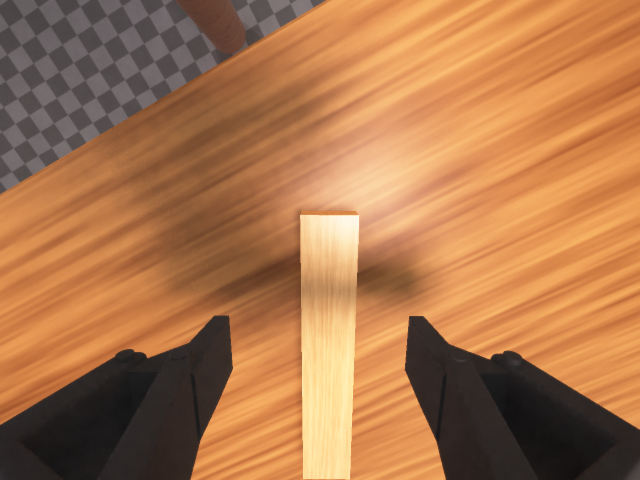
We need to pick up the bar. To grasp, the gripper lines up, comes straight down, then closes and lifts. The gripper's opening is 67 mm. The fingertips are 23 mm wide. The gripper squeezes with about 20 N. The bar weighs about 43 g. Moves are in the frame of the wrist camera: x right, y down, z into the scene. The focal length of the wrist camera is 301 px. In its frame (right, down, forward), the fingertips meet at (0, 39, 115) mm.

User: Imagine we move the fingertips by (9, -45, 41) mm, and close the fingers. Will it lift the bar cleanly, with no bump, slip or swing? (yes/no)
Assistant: yes
